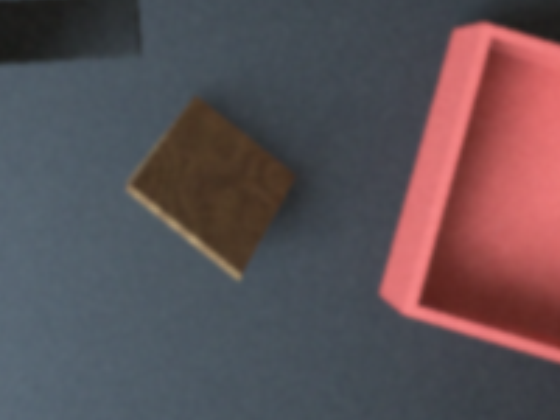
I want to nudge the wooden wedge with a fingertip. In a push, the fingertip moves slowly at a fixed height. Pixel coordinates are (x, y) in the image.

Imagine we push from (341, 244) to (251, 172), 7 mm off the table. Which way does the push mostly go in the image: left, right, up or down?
left

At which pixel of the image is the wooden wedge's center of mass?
(204, 193)

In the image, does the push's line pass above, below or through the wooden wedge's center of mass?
Above it

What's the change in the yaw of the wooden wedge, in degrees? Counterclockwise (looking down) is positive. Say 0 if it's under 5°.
25
